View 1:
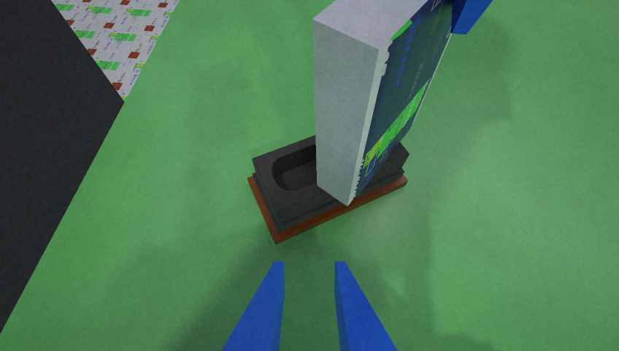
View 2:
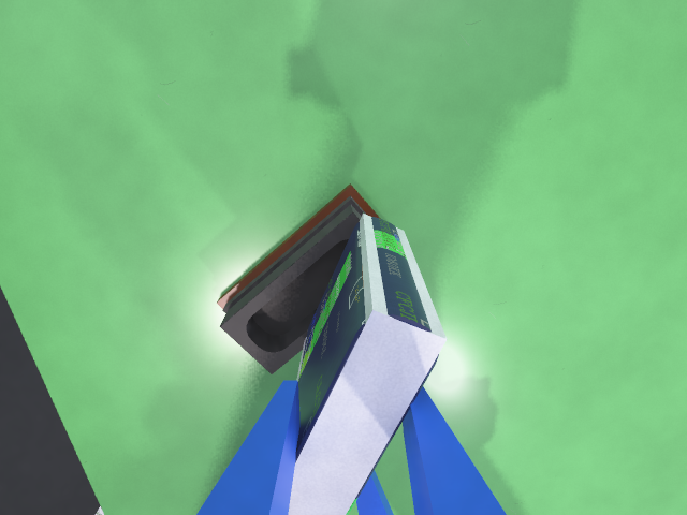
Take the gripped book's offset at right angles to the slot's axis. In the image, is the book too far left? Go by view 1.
No
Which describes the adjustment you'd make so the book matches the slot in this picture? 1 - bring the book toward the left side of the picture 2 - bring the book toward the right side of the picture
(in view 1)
1
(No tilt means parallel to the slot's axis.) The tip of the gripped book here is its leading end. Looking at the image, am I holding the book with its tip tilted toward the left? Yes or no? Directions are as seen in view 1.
No
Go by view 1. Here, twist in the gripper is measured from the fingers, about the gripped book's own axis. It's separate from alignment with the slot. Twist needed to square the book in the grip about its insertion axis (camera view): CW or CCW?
CCW
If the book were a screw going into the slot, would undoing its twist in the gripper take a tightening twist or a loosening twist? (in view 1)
It would take a loosening twist of 24 degrees.
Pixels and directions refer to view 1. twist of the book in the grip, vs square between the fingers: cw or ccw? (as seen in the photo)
cw
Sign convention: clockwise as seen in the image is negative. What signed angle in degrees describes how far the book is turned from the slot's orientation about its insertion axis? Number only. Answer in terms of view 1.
26
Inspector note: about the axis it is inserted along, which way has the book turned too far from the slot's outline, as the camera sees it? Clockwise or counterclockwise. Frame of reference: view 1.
counterclockwise
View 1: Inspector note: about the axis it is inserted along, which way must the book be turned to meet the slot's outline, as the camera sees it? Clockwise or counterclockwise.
clockwise
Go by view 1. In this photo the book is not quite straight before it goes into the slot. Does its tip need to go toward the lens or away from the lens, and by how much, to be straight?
Toward the lens, 2°
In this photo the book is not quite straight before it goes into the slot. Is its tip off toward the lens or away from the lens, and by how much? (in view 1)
Away from the lens, 2°
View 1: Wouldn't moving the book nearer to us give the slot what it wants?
Yes
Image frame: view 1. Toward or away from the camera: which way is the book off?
Away from the camera
